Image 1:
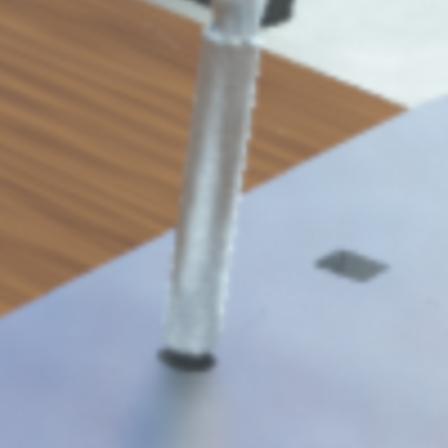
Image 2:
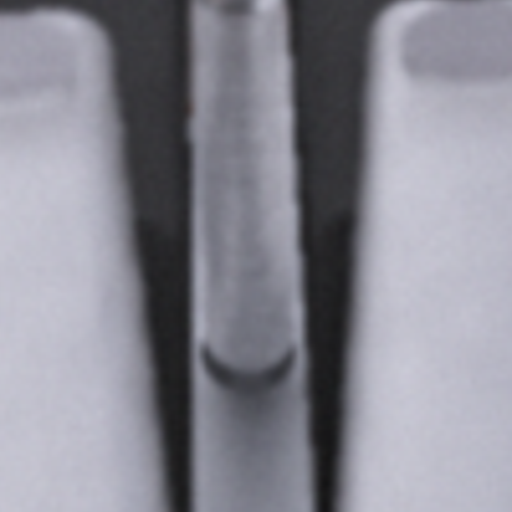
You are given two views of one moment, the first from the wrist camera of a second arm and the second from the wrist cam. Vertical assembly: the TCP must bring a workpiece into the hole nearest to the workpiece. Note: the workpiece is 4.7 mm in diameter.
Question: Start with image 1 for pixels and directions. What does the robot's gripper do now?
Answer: It's lined up and straight, so push it straight in.

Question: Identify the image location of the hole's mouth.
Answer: (186, 358)

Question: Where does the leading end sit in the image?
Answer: (189, 345)

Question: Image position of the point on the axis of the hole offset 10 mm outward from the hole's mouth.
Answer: (202, 247)

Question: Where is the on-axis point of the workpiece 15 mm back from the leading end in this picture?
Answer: (212, 177)

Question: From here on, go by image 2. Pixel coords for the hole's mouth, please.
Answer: (248, 351)

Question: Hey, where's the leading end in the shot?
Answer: (250, 337)

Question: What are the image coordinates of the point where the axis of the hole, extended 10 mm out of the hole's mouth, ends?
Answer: (245, 228)

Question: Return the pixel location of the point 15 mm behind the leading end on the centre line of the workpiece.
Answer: (243, 147)

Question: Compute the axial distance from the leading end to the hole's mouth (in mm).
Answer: 1

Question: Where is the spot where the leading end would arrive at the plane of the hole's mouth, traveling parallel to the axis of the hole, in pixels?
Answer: (250, 351)

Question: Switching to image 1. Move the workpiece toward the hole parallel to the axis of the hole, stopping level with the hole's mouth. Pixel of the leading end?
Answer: (187, 358)

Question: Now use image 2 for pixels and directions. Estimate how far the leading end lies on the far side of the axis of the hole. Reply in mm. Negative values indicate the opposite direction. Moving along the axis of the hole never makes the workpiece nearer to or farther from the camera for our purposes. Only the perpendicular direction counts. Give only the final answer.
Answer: 0
